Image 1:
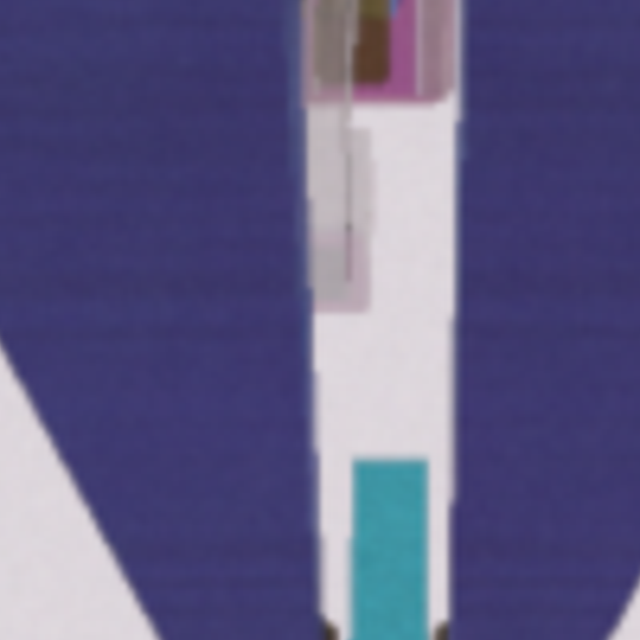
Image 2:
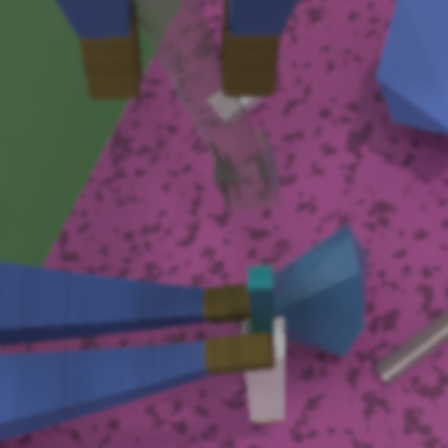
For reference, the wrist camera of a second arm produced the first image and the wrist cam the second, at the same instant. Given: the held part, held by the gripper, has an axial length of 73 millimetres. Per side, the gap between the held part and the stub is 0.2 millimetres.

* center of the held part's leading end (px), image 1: [311, 273]
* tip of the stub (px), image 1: [390, 488]
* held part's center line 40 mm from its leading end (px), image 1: [325, 17]
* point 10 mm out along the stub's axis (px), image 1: [391, 416]
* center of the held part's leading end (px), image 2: [254, 187]
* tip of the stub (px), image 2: [260, 277]
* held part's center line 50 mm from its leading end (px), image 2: [192, 59]
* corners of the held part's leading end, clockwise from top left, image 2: [229, 168], [278, 161], [280, 206], [230, 213]
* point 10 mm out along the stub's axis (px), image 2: [259, 260]
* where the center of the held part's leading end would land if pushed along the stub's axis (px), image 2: [258, 248]
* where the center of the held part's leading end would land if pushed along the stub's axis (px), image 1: [298, 487]

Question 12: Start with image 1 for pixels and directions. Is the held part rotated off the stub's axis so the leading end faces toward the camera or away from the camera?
away

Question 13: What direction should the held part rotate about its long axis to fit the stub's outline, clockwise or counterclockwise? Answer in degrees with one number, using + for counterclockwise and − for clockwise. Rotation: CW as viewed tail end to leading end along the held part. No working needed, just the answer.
0

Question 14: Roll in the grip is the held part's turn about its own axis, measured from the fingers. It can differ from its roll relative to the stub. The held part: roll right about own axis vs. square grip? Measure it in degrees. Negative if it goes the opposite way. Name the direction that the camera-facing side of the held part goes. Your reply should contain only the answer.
0

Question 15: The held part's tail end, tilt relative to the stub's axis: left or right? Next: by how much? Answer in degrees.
0°

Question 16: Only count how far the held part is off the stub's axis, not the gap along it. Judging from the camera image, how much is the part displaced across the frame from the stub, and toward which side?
7.4 mm toward the left

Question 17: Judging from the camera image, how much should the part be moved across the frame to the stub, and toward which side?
7.4 mm toward the right

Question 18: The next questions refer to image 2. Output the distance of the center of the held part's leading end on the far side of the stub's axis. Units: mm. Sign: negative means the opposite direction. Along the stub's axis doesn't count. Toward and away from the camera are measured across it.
7.4

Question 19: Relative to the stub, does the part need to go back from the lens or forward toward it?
Forward toward the lens, 7.4 mm.
